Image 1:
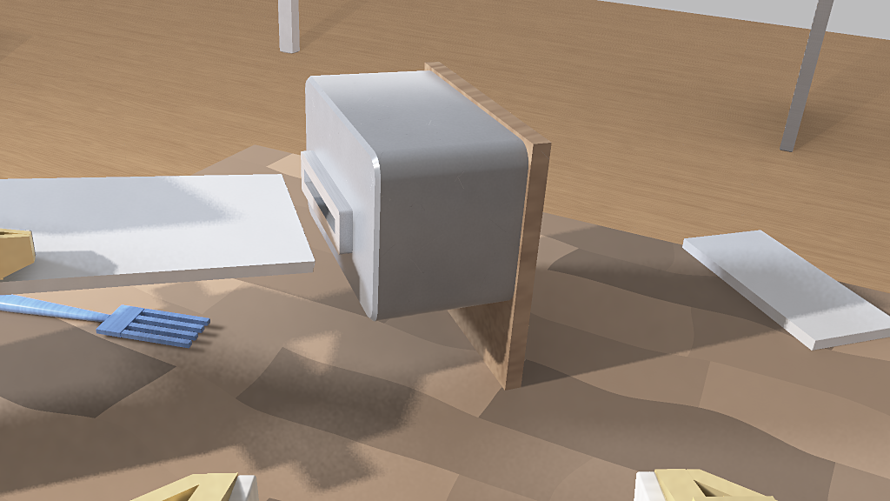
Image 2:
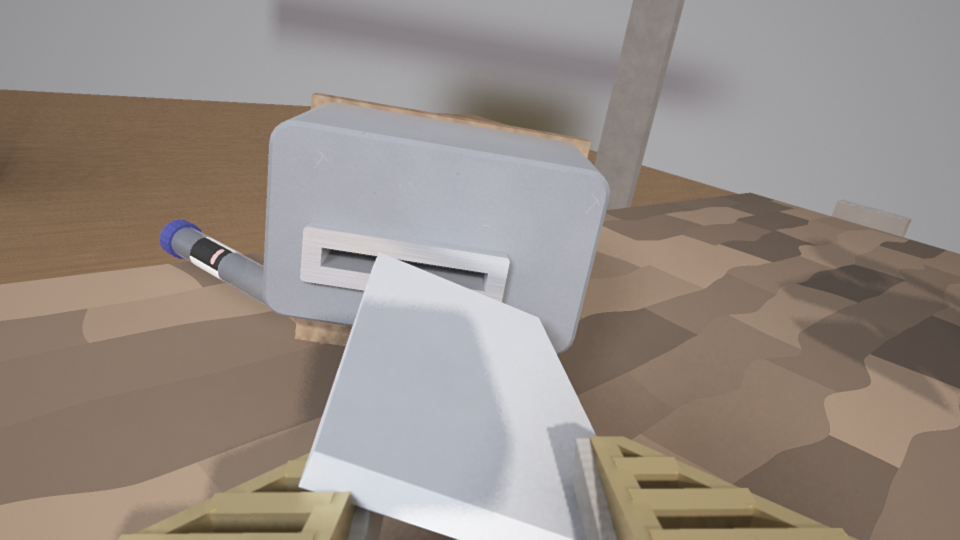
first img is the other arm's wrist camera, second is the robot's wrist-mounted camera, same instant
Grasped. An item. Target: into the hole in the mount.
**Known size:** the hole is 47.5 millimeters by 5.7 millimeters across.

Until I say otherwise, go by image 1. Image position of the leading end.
[296, 220]
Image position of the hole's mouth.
[318, 199]
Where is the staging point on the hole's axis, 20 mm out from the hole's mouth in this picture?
[263, 205]
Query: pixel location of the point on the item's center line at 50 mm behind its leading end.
[142, 227]
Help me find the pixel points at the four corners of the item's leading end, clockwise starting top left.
[281, 174], [315, 261], [313, 272], [280, 185]
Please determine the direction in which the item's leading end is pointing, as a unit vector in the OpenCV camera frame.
[0.90, -0.06, 0.44]
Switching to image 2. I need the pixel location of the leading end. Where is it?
[457, 293]
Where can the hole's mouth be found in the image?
[404, 269]
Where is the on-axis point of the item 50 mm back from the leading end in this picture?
[468, 374]
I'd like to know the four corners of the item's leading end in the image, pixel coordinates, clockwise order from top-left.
[379, 251], [538, 317], [530, 333], [372, 269]
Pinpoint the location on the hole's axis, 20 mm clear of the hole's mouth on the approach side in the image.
[395, 297]
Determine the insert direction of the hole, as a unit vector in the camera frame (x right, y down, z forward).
[0.00, -0.36, 0.93]
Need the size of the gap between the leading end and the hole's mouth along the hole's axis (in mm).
11.4 mm
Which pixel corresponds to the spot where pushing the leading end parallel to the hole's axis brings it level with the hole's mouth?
[458, 278]
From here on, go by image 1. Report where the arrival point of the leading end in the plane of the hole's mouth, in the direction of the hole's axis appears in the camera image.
[329, 217]
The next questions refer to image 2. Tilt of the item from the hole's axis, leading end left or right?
left
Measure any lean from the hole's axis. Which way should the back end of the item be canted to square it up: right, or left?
It should be canted left.
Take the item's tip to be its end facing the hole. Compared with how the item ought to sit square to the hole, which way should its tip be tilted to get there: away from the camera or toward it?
Toward it
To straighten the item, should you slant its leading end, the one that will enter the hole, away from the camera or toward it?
toward
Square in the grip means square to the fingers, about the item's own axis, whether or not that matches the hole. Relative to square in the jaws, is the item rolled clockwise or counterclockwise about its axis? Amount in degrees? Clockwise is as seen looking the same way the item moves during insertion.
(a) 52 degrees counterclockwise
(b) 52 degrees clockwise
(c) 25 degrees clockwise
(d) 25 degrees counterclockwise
c
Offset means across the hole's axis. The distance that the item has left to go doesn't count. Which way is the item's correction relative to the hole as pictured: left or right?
Left
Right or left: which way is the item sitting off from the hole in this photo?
right
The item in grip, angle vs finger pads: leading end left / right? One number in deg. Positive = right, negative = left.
-4
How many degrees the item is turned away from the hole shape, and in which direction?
15° clockwise
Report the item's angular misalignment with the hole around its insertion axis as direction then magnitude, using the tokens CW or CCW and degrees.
CW 15
